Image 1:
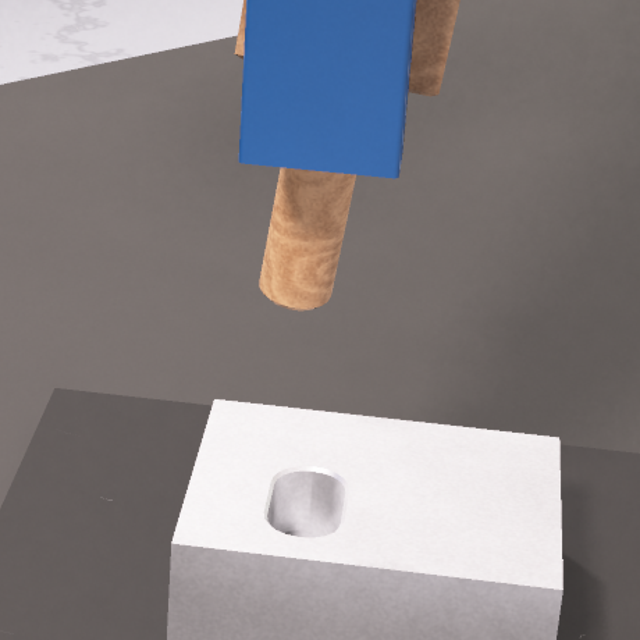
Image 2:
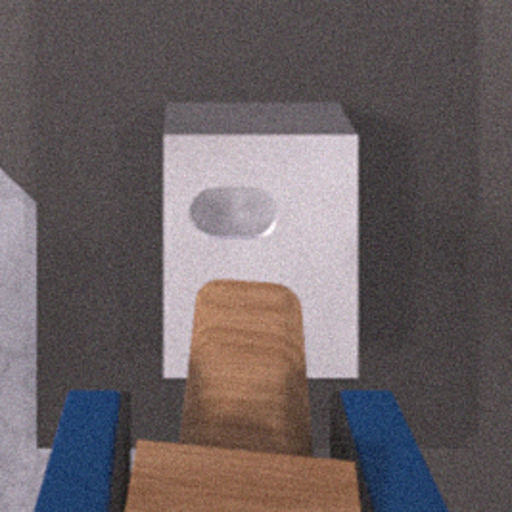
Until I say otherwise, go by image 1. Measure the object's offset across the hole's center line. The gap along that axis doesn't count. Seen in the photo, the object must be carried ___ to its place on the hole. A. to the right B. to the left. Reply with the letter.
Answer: A

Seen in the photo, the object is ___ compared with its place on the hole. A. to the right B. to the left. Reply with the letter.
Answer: B

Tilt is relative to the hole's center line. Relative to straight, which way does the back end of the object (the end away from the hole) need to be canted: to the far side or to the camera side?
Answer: Far side

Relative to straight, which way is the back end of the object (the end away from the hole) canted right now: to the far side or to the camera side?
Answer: Camera side

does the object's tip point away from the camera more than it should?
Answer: yes

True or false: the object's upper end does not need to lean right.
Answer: true
